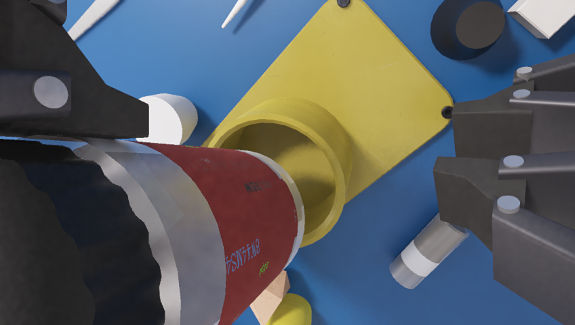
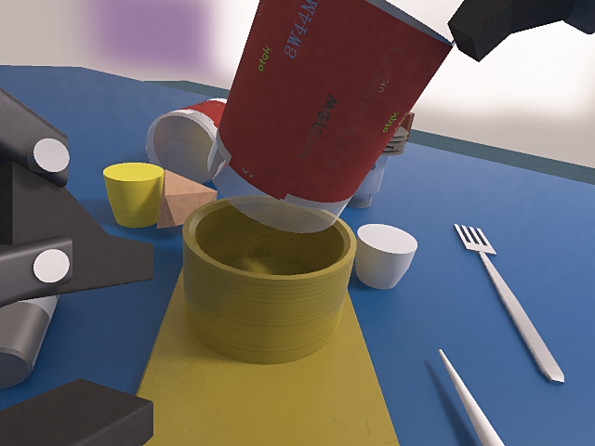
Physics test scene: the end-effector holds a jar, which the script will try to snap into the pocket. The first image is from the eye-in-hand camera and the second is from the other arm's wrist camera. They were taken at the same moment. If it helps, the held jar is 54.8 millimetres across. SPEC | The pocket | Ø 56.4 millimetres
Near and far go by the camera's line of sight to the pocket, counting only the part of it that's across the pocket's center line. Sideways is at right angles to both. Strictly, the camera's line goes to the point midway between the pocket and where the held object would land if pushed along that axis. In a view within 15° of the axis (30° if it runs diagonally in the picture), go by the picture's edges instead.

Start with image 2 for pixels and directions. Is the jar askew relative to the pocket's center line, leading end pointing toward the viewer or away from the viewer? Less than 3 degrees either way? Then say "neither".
Away
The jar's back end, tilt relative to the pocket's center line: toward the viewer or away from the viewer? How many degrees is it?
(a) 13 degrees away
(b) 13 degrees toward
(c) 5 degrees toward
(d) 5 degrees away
b
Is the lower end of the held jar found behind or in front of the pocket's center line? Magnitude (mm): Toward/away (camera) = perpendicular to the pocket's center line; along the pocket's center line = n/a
Behind, 12.1 mm
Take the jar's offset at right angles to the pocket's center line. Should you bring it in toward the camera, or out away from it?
In toward the camera
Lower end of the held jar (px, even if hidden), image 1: [241, 216]
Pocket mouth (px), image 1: [270, 186]
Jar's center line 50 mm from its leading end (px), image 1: [168, 243]
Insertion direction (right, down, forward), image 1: [0.25, -0.36, 0.90]
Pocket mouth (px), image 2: [272, 228]
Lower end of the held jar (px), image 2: [275, 185]
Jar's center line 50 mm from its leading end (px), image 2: [335, 63]
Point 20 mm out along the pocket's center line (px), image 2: [277, 179]
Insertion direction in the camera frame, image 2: [-0.13, 0.89, 0.44]
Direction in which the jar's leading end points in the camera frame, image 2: [-0.41, 0.70, 0.59]
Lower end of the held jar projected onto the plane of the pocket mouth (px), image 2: [272, 214]
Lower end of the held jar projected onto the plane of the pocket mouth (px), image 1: [252, 201]
